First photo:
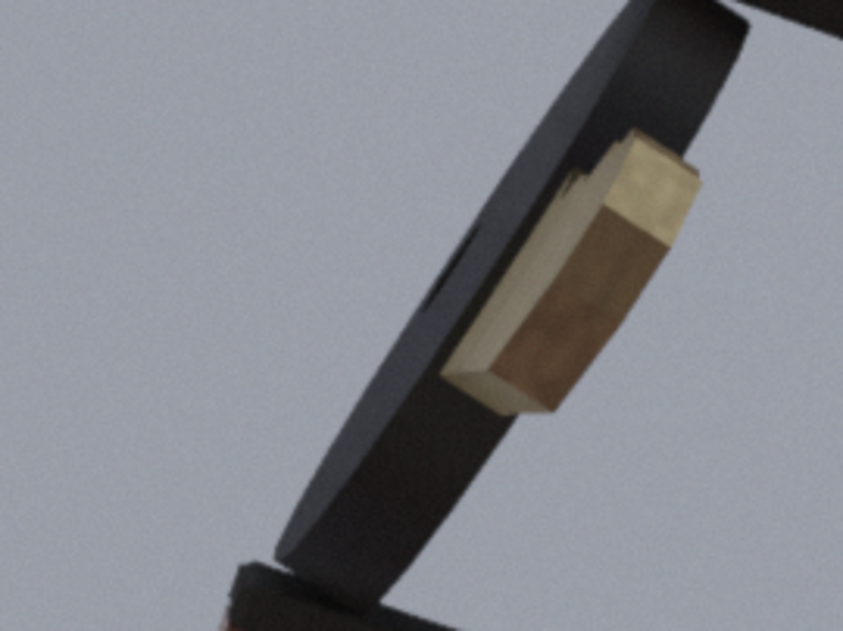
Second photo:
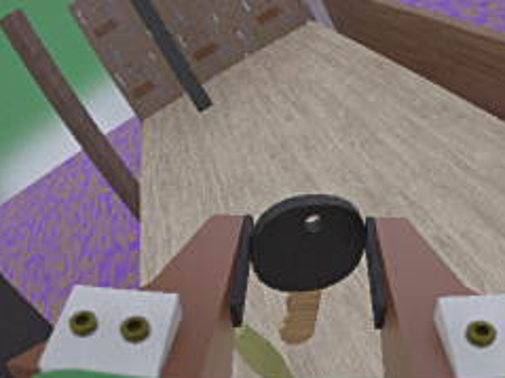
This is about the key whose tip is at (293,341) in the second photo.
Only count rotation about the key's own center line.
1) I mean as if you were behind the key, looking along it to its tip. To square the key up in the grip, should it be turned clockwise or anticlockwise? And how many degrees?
clockwise, 14°
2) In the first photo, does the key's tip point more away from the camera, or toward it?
toward
